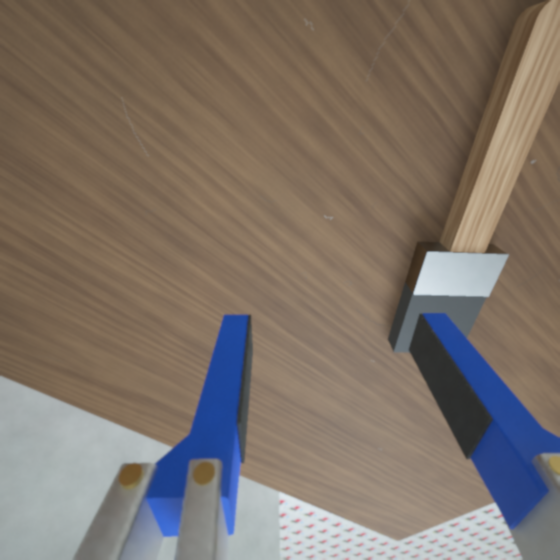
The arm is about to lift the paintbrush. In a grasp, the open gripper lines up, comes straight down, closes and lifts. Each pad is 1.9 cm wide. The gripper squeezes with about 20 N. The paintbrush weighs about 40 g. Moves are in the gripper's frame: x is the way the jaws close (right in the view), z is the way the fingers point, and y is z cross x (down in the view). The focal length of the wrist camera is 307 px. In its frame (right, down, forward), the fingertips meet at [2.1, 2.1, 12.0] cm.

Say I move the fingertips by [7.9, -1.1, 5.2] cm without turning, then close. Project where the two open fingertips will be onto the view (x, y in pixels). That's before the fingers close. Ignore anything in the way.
[409, 249] and [528, 249]

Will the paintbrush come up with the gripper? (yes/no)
yes

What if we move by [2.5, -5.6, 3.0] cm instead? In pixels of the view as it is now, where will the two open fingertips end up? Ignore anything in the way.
[318, 165] and [483, 165]

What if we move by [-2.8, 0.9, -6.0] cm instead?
[120, 533] and [387, 528]
